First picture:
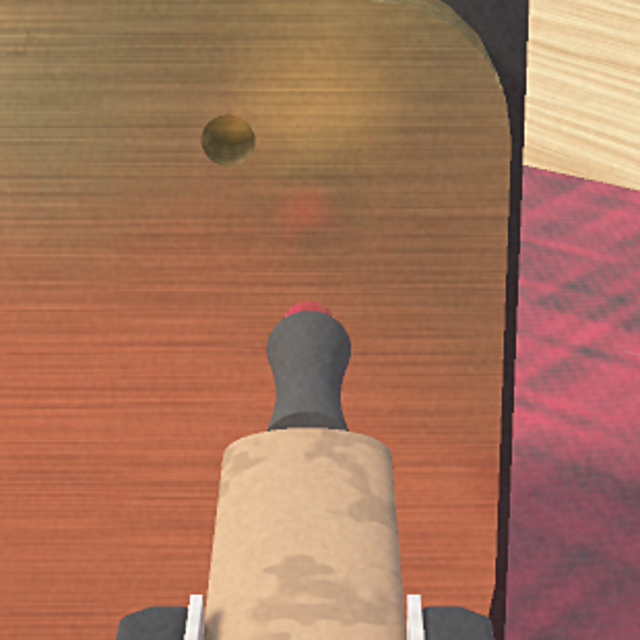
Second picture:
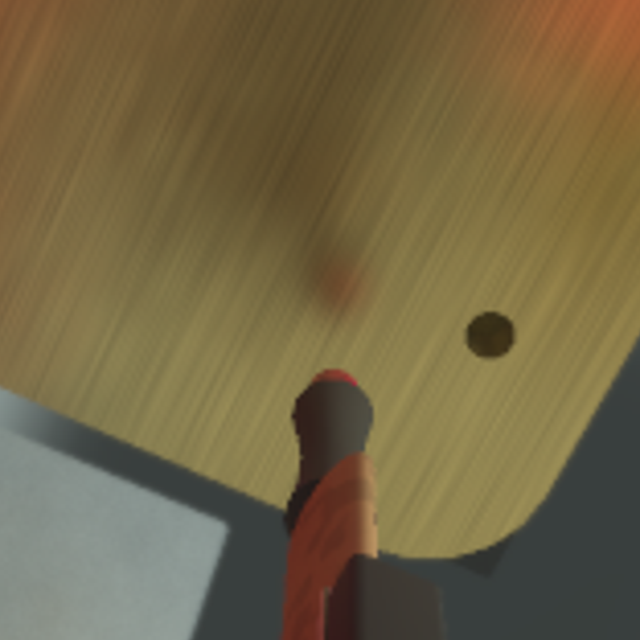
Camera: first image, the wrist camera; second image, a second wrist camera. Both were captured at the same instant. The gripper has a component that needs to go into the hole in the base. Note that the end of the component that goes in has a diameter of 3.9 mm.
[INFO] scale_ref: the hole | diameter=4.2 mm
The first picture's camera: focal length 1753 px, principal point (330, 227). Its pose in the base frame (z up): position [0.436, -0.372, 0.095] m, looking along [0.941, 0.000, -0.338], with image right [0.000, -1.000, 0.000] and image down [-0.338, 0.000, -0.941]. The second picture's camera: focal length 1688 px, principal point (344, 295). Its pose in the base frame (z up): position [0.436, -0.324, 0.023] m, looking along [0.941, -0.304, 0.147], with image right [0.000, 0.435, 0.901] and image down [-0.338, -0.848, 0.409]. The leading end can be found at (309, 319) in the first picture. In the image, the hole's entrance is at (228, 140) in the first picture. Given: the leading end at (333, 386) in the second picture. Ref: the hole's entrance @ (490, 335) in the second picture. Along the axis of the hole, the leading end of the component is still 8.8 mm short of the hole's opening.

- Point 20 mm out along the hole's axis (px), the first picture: (211, 229)
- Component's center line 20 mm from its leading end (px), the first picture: (307, 441)
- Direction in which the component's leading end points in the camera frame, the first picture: [-0.01, -0.34, 0.94]
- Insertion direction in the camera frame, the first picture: [0.00, -0.34, 0.94]
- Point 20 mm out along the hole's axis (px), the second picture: (513, 437)
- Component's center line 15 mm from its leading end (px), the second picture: (331, 472)
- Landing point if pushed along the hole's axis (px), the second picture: (334, 344)
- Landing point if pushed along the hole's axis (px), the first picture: (310, 276)

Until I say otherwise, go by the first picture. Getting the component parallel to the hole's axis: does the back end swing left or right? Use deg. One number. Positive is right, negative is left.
0

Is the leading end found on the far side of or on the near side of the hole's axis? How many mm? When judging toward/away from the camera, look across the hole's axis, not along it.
10 mm to the far side

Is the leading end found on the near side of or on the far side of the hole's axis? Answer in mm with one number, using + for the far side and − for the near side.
+10
